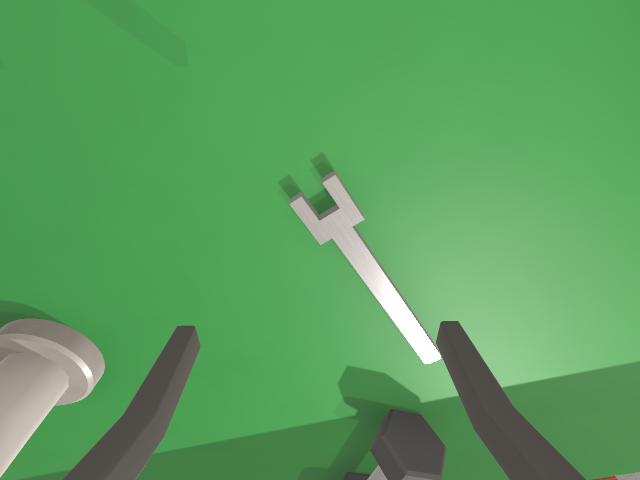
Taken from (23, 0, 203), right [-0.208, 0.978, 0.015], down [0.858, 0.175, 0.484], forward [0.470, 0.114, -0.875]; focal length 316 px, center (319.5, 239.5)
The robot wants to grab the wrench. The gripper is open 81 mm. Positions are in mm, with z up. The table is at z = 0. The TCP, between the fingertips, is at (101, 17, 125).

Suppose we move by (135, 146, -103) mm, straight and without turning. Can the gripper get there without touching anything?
Yes

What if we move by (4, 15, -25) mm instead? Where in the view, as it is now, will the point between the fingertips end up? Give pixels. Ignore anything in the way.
(351, 302)

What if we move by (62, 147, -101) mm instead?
(489, 320)

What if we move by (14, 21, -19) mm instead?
(360, 332)

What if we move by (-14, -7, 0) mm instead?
(306, 300)
